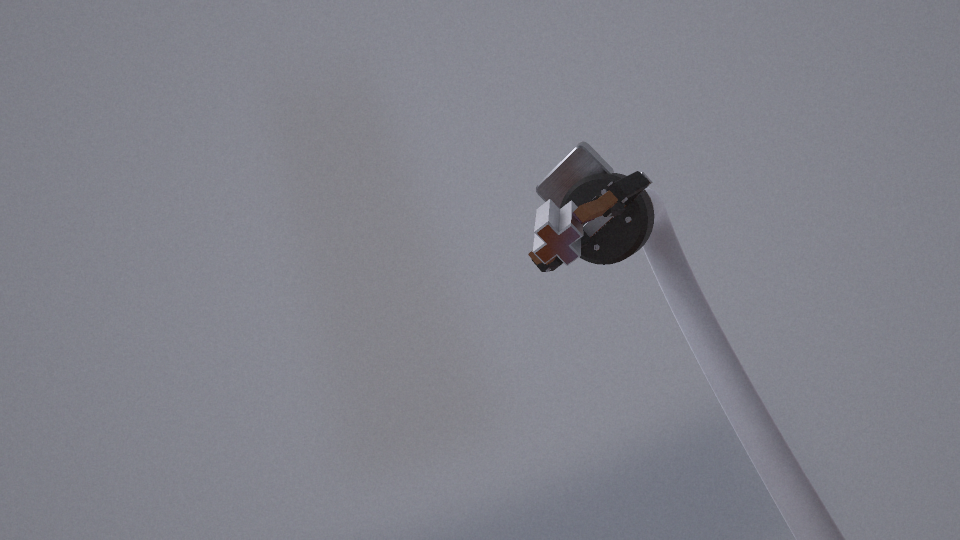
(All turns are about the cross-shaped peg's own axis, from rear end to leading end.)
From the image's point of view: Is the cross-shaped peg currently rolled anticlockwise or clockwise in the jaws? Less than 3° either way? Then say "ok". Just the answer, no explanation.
Clockwise

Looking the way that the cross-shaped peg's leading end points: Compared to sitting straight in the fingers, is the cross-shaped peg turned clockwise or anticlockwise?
Anticlockwise

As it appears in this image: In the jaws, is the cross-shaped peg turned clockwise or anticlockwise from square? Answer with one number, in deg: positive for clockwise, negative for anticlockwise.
+6

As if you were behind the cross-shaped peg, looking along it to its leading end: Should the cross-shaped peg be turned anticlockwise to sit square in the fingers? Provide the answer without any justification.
No
